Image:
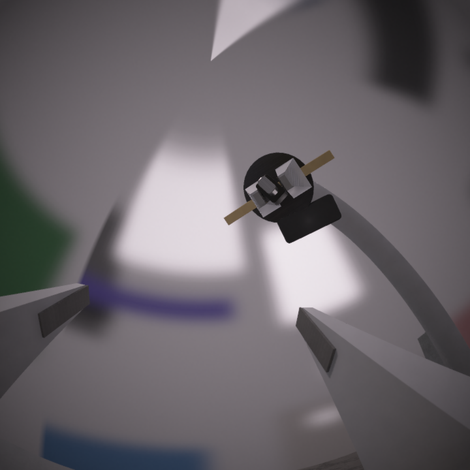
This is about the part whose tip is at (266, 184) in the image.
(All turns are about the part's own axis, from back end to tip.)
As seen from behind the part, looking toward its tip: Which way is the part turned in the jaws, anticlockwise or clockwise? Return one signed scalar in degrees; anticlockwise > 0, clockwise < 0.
-16

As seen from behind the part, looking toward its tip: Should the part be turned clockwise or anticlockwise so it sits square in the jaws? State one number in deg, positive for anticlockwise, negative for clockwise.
16

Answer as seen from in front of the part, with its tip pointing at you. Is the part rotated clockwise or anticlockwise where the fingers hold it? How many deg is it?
16 degrees anticlockwise

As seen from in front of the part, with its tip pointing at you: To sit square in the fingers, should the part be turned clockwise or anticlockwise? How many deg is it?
16 degrees clockwise
